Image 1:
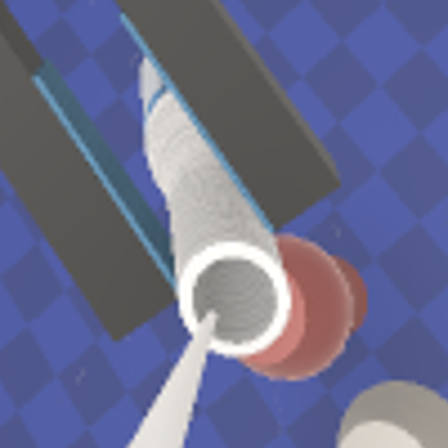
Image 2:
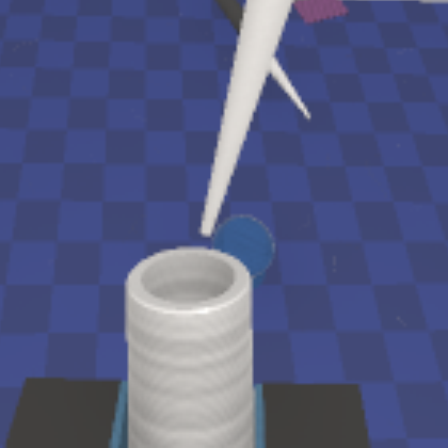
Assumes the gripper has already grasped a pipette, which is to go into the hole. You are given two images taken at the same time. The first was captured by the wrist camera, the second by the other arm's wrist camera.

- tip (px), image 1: (212, 315)
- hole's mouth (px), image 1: (234, 300)
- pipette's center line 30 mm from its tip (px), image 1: (161, 437)
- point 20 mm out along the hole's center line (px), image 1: (247, 364)
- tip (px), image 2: (205, 232)
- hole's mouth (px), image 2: (188, 276)
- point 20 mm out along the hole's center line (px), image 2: (185, 129)
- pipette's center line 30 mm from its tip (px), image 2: (262, 24)
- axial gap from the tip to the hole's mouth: 7.3 mm
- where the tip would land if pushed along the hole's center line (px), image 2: (206, 288)
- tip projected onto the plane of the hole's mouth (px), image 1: (208, 293)
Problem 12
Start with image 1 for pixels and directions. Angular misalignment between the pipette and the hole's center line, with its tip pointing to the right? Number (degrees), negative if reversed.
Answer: 17.5
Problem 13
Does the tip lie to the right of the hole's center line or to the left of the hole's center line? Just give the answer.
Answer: left
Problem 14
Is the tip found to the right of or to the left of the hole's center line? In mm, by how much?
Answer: left, 3.8 mm
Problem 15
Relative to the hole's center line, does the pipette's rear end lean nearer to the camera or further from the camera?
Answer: further
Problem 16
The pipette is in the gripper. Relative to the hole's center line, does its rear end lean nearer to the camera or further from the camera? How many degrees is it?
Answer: further, 2.7°
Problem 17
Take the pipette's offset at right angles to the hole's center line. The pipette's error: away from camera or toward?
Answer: Toward the camera.
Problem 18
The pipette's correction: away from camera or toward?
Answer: Away from the camera.
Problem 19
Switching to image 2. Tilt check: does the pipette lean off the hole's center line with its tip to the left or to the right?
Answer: left
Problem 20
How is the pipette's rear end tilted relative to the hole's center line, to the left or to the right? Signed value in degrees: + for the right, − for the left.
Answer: 16.5
